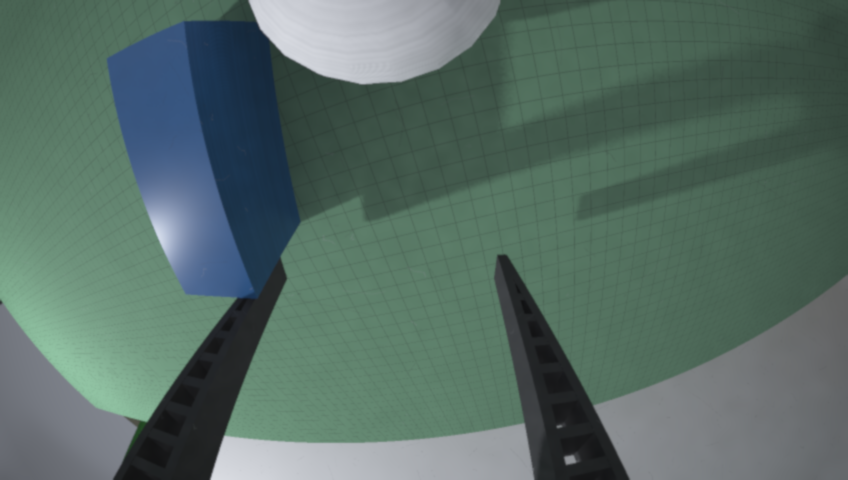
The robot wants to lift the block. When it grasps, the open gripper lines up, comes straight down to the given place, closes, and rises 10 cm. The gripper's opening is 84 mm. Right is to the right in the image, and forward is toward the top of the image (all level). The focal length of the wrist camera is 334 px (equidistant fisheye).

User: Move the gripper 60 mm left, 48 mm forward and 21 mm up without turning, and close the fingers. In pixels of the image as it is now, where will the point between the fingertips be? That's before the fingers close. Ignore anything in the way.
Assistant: [180, 179]

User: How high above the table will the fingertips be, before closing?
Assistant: 44 mm

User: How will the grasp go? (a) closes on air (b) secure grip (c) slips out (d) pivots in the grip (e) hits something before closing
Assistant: b

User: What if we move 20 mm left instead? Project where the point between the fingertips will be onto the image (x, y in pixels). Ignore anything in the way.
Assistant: [334, 267]

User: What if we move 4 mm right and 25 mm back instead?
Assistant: [399, 314]

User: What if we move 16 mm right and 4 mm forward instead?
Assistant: [427, 258]

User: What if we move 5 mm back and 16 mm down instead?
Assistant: [390, 255]
